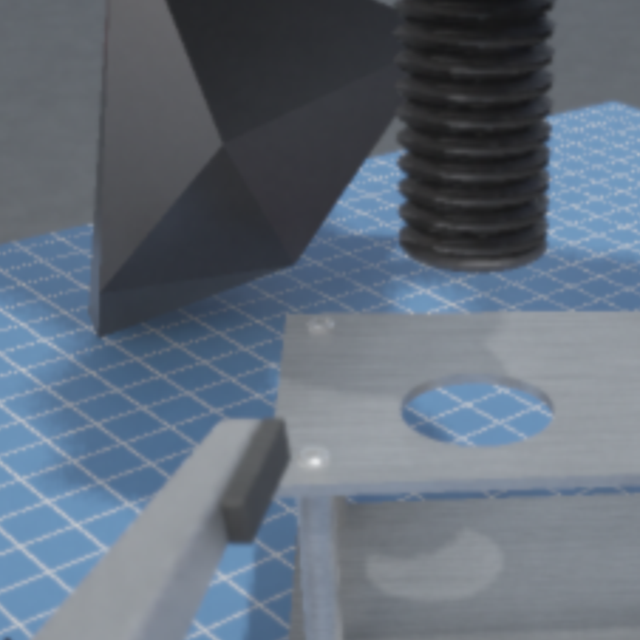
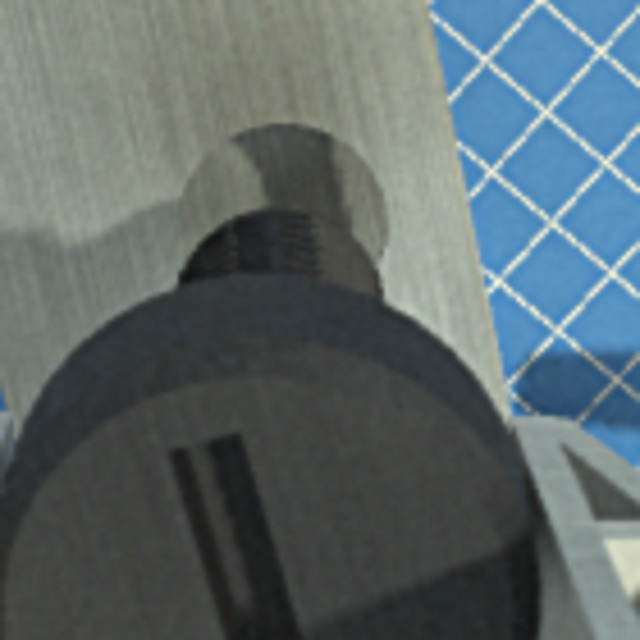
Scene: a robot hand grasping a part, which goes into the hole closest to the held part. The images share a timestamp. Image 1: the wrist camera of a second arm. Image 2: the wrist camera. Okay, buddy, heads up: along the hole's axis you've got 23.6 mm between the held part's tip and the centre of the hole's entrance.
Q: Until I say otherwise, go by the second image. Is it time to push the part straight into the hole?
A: Not yet. Move the part 0.6 mm right and 0.7 mm toward the camera. Then slide it straight in.
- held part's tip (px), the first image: (473, 247)
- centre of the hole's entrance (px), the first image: (477, 408)
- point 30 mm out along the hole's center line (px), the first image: (479, 202)
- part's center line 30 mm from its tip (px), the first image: (475, 12)
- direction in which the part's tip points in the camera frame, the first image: [-0.07, 0.88, 0.47]
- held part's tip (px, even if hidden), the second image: (280, 305)
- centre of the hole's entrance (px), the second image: (282, 225)
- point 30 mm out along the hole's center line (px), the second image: (286, 319)
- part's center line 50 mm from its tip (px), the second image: (264, 523)
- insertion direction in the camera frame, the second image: [-0.01, -0.23, 0.97]
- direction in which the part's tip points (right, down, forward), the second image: [0.02, -0.23, 0.97]
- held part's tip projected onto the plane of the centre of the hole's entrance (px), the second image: (277, 232)
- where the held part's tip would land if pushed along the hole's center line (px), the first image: (472, 405)

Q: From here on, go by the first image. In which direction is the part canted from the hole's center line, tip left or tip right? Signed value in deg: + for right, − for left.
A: 0
